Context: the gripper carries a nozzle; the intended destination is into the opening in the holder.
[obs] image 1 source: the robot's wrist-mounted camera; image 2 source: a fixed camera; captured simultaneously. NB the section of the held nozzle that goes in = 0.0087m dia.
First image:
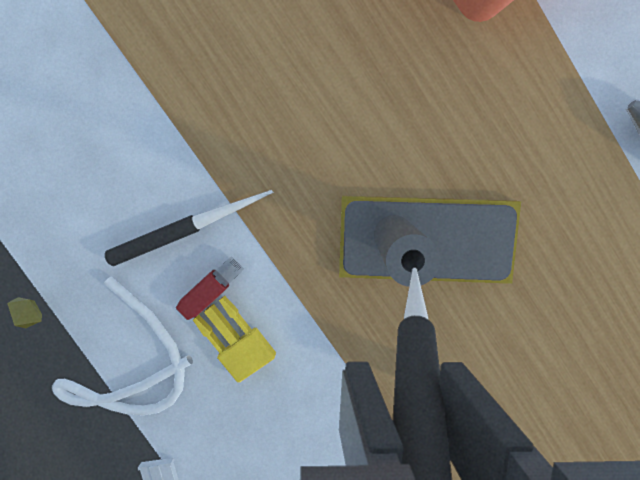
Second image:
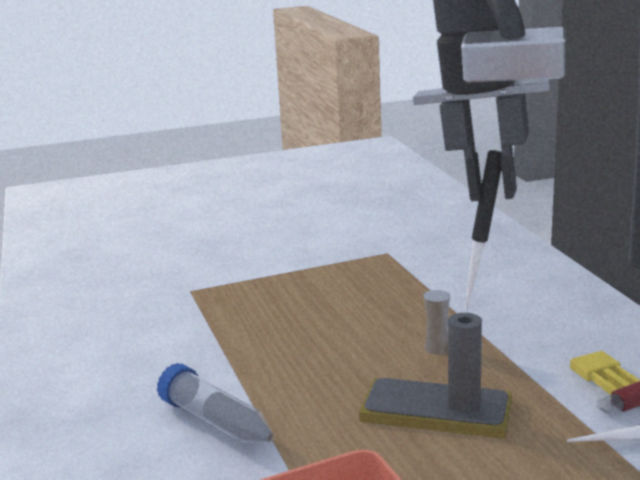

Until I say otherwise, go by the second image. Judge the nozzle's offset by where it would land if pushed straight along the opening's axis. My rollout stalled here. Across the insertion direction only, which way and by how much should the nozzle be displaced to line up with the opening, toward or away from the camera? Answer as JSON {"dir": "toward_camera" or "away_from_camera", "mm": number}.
{"dir": "toward_camera", "mm": 2.5}

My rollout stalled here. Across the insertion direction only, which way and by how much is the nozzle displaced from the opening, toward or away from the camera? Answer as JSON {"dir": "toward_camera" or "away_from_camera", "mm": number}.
{"dir": "away_from_camera", "mm": 2.5}

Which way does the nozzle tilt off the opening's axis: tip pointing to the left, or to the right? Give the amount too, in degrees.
Left, 9 deg

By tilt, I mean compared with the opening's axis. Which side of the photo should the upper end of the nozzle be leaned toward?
The left.

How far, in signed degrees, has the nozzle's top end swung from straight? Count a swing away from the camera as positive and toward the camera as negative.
+6°

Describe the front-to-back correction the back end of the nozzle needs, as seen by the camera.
Leaning toward the camera
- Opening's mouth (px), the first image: (413, 260)
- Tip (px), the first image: (414, 269)
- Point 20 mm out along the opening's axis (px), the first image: (421, 272)
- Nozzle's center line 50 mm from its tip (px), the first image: (416, 326)
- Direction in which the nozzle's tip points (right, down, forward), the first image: [0.20, -0.29, 0.94]
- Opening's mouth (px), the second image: (465, 320)
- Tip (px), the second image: (465, 310)
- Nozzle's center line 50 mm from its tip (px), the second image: (478, 243)
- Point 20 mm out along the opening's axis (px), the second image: (465, 294)
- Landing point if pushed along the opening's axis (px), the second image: (465, 318)
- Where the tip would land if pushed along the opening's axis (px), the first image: (412, 266)
